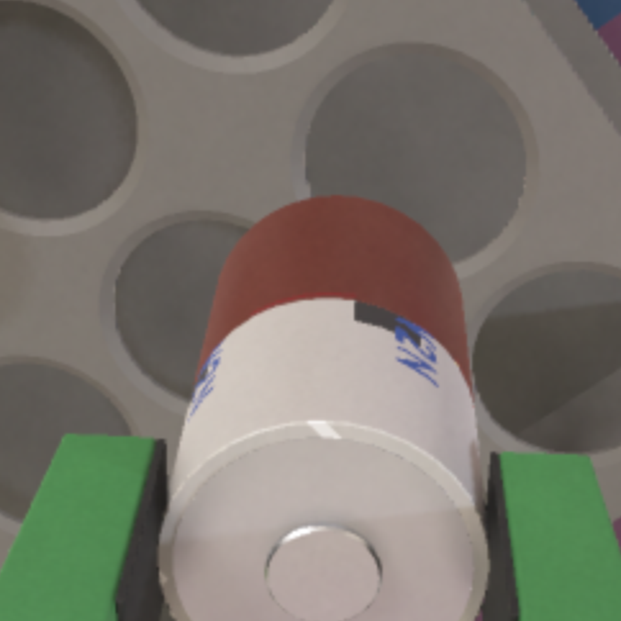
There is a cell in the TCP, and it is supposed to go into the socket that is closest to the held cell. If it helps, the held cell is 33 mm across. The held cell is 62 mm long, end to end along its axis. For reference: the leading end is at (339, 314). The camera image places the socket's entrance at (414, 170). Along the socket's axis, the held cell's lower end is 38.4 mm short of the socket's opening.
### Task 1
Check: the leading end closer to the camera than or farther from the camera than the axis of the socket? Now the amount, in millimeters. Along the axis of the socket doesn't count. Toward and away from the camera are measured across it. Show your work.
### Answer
Leading end at (339, 314), socket at (414, 170)
Gap along the axis ≈ 38.4 mm
Pushed straight in, it lands at (369, 207)
Its miss has a component of 48.1 px farther from the camera
Scale that way ≈ 6.28 px/mm
Offset = 48.1 / 6.28 = 7.7 mm
=> 7.7 mm farther
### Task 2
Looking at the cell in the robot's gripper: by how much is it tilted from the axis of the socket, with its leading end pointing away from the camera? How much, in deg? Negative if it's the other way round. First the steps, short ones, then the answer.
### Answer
Leading end at (339, 314)
50 mm back along its center line: (327, 512)
If it were straight, that would be at (282, 518)
The difference has a component of 16.1 px closer to the camera
At about 7.9 px/mm, that's 16.1 / 7.9 = 2.0 mm
Its tail end leans asin(2.0 / 50) = 2° that way, so its leading end points farther from the camera
=> +2
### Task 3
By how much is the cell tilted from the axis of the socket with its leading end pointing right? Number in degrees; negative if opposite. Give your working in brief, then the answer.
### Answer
Leading end at (339, 314)
50 mm back along its center line: (327, 512)
If it were straight, that would be at (282, 518)
The difference has a component of 41.7 px right
At about 9.55 px/mm, that's 41.7 / 9.55 = 4.4 mm
Its tail end leans asin(4.4 / 50) = 5° that way, so its leading end points left
=> -5
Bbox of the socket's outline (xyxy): [303, 56, 526, 274]
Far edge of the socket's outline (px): (388, 270)
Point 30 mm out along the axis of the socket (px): (396, 247)
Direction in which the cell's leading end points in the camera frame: [-0.02, -0.56, 0.83]
